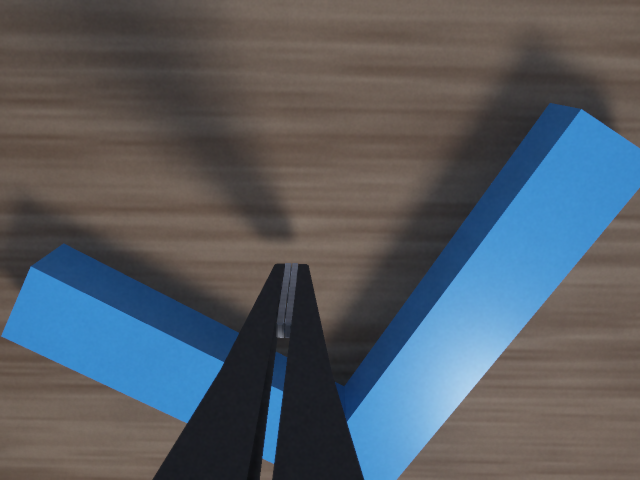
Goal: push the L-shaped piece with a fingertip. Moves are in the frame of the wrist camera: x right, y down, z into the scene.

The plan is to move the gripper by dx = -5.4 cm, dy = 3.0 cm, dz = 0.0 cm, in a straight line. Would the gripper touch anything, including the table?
Yes.
